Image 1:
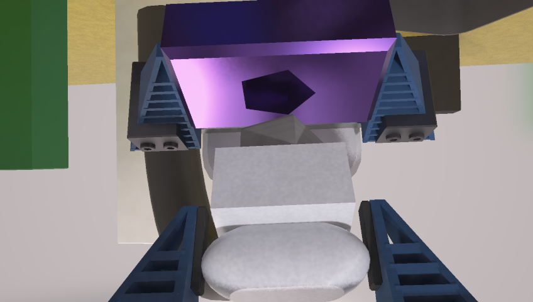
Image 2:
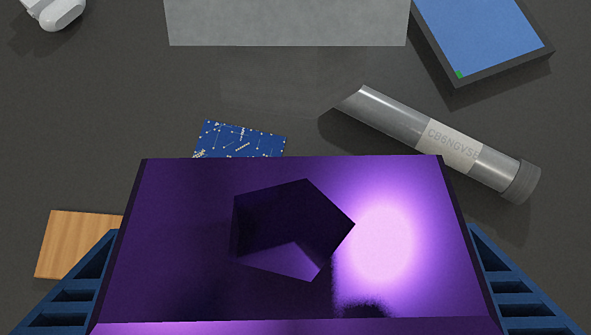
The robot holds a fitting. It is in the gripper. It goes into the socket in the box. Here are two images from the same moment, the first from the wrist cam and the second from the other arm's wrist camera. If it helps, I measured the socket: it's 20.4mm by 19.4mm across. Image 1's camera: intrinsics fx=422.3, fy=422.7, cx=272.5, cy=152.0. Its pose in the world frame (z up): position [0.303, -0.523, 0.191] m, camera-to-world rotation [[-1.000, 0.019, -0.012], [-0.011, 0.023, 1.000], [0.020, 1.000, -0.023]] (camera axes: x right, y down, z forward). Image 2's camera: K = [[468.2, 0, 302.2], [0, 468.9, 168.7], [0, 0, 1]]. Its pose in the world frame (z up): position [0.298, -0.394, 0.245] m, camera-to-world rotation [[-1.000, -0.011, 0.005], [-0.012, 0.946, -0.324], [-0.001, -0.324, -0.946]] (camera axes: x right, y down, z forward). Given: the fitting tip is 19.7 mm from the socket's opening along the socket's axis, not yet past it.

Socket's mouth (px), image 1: (275, 94)
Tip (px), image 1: (279, 143)
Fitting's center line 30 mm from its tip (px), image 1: (285, 264)
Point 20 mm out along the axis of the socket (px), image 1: (278, 160)
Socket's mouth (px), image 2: (287, 225)
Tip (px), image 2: (288, 89)
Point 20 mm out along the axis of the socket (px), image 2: (284, 124)
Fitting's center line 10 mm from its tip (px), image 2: (288, 16)
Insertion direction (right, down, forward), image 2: [0.00, 0.71, 0.70]
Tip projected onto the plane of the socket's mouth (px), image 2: (290, 187)
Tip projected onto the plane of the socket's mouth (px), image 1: (277, 75)
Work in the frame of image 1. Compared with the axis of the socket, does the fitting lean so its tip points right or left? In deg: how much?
0 deg
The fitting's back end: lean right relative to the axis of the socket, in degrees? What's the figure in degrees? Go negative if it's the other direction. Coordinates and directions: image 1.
0
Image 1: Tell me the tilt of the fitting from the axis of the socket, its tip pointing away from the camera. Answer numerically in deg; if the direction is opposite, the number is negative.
+12
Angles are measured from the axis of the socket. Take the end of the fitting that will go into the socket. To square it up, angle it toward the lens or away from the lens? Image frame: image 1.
Toward the lens
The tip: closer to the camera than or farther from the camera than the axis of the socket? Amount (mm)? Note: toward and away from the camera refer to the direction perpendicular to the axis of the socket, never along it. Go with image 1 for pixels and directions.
Closer, 8.0 mm
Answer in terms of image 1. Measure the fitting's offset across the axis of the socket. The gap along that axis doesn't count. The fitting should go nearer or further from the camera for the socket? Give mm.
Further, 8.0 mm.
